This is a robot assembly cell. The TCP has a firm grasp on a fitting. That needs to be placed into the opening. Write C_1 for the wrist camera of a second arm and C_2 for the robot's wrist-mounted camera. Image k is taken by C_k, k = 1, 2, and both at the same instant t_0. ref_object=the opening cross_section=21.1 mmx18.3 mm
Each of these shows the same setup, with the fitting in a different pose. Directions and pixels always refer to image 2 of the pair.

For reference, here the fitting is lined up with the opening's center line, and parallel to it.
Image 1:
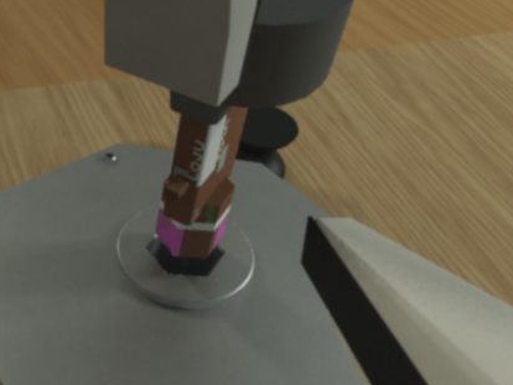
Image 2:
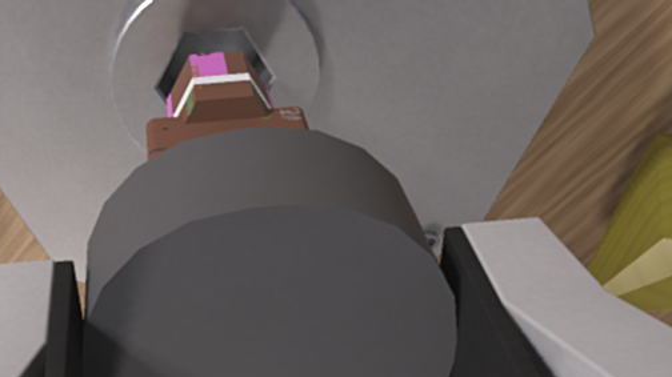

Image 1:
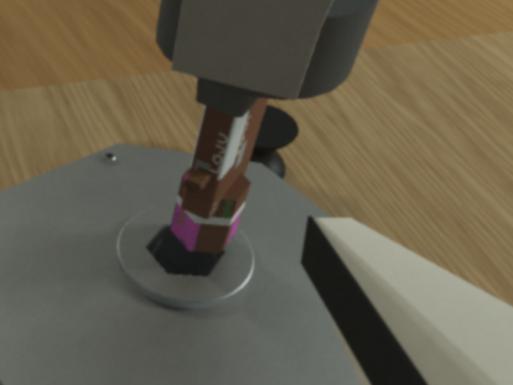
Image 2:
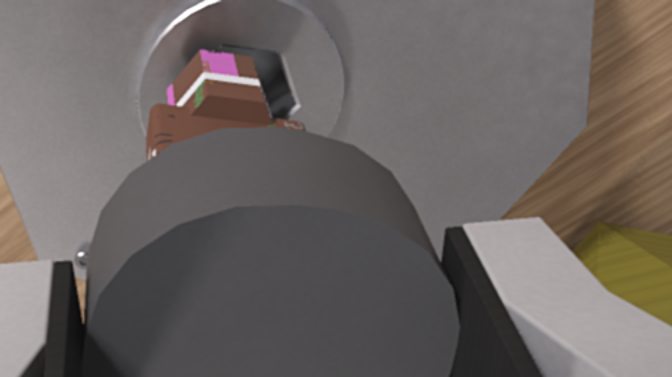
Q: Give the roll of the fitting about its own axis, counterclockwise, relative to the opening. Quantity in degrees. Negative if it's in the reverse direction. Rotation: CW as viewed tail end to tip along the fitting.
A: +0.3
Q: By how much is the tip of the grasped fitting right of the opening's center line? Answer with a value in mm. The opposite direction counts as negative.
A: -3.9
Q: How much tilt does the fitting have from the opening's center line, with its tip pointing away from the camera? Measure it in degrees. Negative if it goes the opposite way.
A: +2.0
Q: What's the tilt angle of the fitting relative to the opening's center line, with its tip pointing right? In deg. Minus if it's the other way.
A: +1.7
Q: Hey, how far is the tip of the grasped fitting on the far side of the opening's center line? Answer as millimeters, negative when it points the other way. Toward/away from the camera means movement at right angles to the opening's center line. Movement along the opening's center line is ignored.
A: -4.0
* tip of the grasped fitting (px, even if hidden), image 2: (217,94)
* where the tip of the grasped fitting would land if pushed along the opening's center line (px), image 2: (215,85)

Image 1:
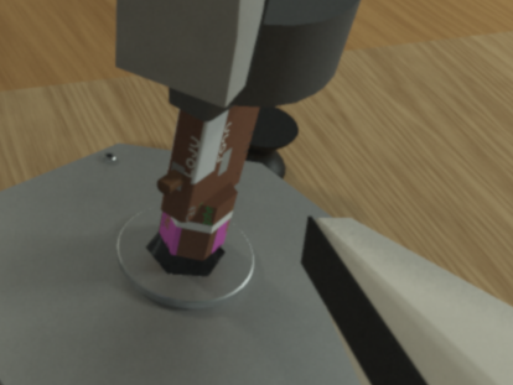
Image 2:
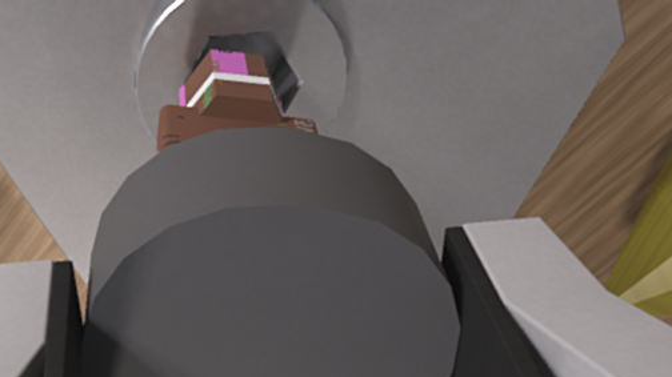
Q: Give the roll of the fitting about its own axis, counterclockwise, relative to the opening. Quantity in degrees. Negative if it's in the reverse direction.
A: -10.6
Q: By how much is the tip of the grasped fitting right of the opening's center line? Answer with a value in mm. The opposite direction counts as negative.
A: -2.2
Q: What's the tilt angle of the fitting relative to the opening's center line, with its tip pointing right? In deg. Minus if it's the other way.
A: +1.8
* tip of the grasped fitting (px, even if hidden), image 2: (230,93)
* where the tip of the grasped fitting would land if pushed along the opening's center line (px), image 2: (228,88)

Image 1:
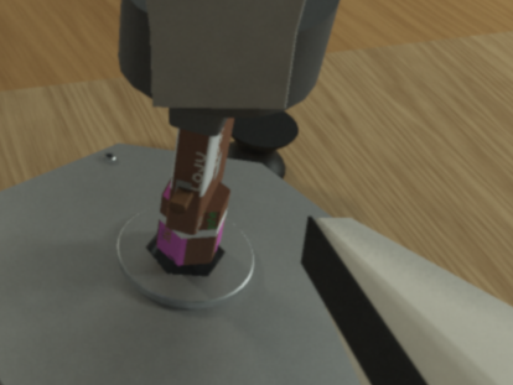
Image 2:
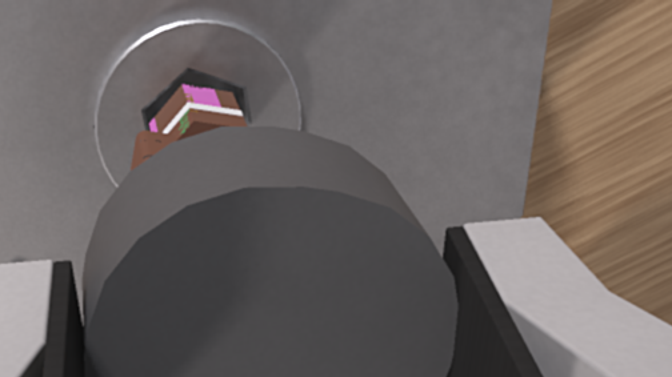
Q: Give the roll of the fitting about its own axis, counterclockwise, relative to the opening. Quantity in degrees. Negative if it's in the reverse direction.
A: +8.7
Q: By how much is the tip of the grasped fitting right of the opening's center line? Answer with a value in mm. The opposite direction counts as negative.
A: -0.3
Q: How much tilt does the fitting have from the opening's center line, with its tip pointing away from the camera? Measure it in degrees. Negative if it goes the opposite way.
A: -2.0
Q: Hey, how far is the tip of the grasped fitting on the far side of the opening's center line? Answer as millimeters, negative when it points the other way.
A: -0.5
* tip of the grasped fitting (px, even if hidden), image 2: (198,129)
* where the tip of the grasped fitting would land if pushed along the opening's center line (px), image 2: (197,126)
